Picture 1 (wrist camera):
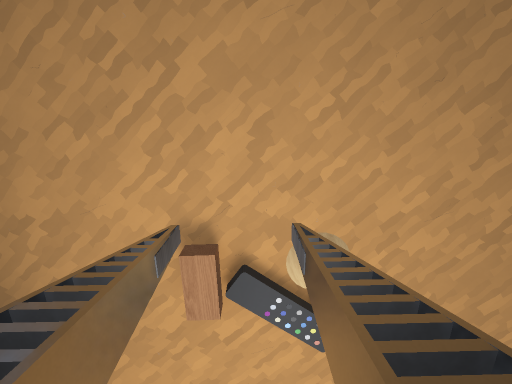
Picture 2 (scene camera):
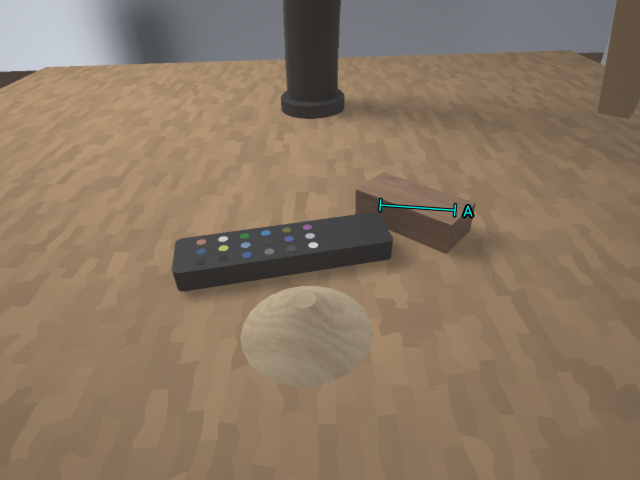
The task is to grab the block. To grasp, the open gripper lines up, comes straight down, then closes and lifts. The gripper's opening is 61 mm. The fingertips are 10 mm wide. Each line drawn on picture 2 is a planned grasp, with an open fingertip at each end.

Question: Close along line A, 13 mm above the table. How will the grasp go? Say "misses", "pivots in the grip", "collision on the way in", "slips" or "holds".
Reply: collision on the way in
